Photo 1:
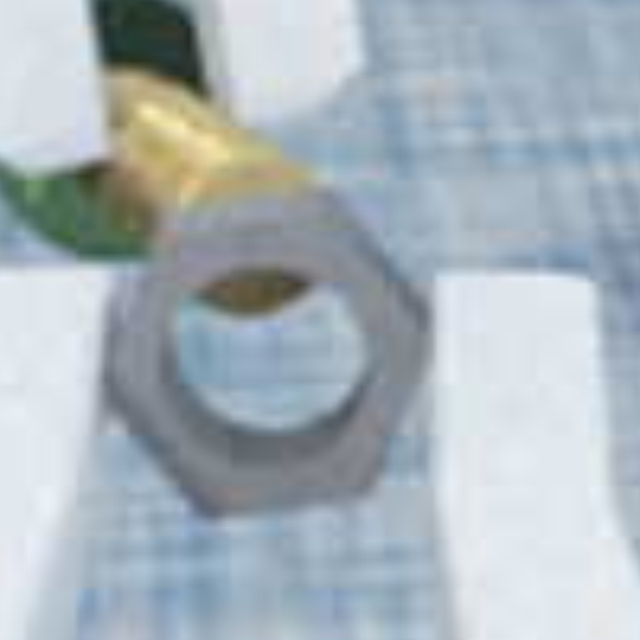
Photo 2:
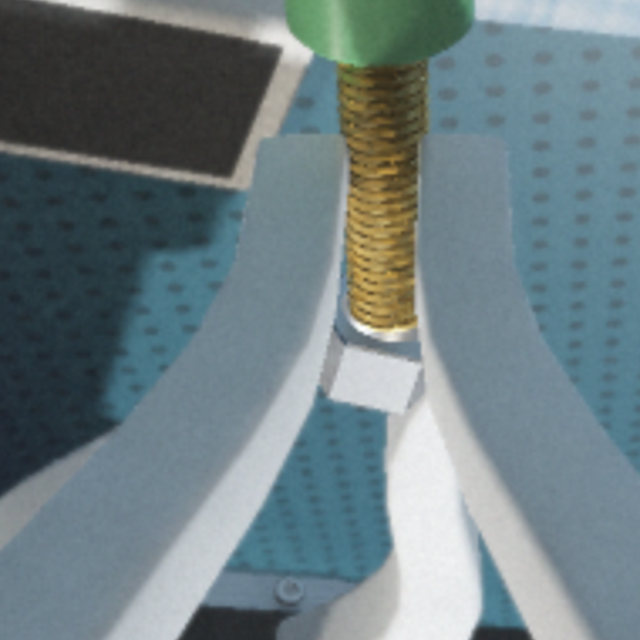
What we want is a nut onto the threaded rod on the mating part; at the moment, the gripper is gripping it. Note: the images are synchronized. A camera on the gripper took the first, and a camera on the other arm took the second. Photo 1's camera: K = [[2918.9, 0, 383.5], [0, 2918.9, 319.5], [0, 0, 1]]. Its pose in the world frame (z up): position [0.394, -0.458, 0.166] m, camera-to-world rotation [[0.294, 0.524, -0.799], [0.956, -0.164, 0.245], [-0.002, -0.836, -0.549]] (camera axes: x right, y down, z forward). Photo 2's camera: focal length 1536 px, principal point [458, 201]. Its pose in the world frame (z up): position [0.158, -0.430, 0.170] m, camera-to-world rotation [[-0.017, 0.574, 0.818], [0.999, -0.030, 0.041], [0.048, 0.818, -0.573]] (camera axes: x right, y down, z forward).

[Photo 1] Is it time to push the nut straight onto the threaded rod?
Not yet. Tilt the nut's rear end 16.7° right, pivoting on its leading end. Shift the nut 3.7 mm up in the image. Then slide it straight on.

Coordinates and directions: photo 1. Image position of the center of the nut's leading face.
[271, 332]

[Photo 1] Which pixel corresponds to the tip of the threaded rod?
[254, 238]

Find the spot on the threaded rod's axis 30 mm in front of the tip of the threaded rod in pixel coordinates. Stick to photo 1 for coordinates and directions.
[448, 399]

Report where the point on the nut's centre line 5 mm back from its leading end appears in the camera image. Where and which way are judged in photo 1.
[266, 359]

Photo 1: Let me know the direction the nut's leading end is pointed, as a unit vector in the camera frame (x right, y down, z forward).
[0.01, -0.23, 0.97]

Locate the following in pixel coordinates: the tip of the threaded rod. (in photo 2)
[390, 308]

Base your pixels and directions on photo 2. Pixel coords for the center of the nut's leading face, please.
[386, 312]

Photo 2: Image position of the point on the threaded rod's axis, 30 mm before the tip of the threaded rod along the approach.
[397, 525]

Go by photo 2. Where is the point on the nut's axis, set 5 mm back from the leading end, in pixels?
[373, 350]

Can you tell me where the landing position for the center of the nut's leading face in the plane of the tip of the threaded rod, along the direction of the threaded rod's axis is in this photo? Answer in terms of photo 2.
[385, 284]

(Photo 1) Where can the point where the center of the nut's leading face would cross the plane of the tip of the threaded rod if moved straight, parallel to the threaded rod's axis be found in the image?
[253, 315]

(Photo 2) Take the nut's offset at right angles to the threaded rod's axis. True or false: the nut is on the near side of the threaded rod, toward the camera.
False

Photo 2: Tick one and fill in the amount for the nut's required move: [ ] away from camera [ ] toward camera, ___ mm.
Toward camera, 3.6 mm
